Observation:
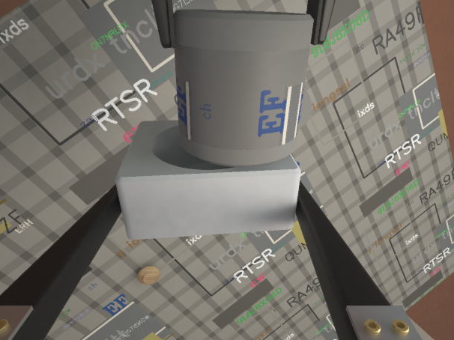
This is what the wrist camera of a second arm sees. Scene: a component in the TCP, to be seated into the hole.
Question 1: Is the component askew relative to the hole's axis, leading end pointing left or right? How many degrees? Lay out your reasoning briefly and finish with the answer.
Leading end at x=237, y=142
50 mm back along its center line: x=241, y=45
If it were straight, that would be at x=239, y=45
The difference has a component of 2.2 px right
At about 2.09 px/mm, that's 2.2 / 2.09 = 1.1 mm
Its rear end leans asin(1.1 / 50) = 1° that way, so its leading end points left
=> 1° left

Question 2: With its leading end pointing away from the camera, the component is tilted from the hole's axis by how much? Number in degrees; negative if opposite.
-1

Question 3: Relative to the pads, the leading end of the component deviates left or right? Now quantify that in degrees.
1° left
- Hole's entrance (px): x=210, y=141
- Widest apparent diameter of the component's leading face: 108 px
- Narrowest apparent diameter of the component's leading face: 43 px

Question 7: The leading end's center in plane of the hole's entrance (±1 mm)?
Yes
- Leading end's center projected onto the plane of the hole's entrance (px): x=237, y=143
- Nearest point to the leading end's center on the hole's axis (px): x=210, y=139
